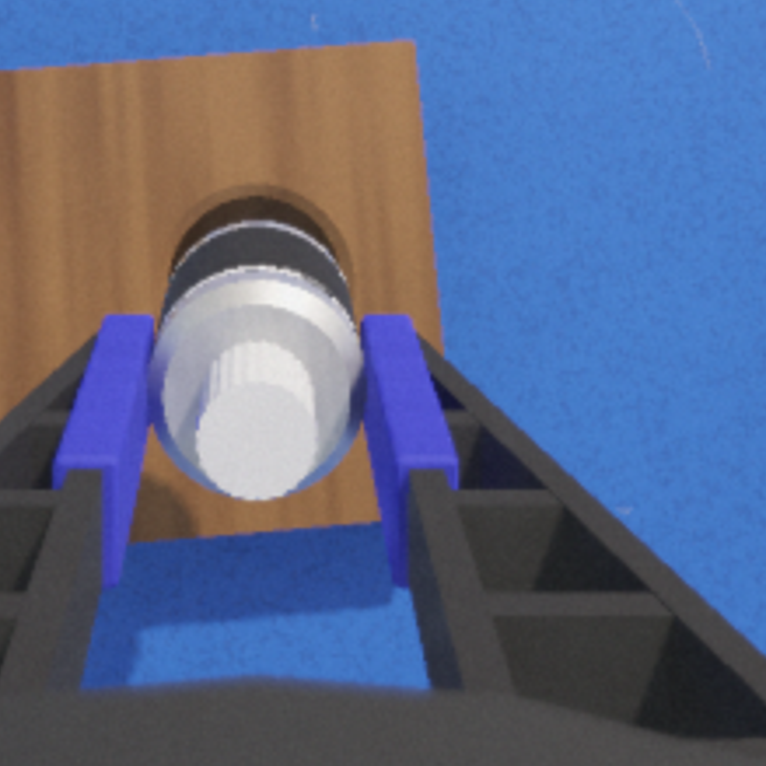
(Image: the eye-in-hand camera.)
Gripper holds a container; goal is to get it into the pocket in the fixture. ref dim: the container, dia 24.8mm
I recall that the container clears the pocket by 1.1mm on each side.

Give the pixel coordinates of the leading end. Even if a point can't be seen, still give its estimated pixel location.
(257, 310)
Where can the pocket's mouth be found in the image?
(255, 286)
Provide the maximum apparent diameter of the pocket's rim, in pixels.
181
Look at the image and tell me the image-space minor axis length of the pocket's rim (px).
174
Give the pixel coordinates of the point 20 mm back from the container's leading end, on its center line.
(257, 363)
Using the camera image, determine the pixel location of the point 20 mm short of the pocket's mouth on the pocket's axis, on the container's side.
(256, 298)
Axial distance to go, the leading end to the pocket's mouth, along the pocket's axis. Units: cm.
Can't tell exactly when looking along the axis: roughly 1.50 to 3.80 cm. A look from the side would settle it.
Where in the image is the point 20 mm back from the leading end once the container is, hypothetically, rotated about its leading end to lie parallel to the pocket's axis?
(259, 328)
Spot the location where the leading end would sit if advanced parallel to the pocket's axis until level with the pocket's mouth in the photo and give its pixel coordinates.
(255, 289)
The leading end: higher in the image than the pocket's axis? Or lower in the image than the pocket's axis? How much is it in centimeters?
0.05 cm lower
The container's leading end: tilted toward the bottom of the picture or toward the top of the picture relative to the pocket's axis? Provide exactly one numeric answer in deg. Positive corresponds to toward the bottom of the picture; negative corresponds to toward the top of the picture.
-11.7
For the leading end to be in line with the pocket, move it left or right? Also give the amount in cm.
0.00 cm
